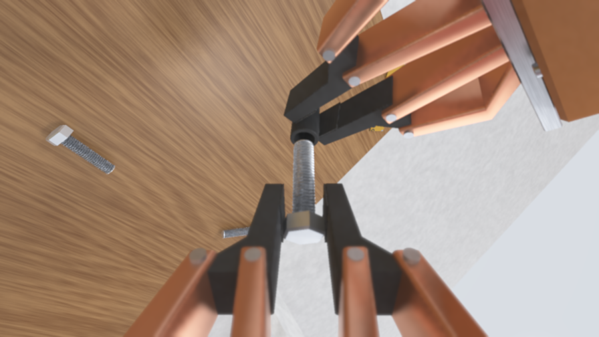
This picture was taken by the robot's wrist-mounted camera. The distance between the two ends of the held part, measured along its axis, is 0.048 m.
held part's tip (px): (303, 145)
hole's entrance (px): (304, 139)
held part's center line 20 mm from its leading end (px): (303, 179)
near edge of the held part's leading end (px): (304, 139)
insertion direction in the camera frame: [0.07, -0.80, 0.60]
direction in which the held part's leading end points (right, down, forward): [0.00, -0.80, 0.60]
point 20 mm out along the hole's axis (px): (301, 170)
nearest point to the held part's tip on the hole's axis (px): (303, 149)
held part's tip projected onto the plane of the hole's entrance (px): (304, 136)
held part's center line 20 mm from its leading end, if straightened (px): (301, 179)

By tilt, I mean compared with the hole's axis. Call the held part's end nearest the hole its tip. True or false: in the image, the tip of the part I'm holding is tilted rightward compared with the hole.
False

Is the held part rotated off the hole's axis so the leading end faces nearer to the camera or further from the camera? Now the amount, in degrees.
0°

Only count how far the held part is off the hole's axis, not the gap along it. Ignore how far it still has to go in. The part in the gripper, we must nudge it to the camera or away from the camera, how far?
Away from the camera, 2.4 mm.

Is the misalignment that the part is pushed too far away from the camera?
No

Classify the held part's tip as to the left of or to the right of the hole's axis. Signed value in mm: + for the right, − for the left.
-0.1
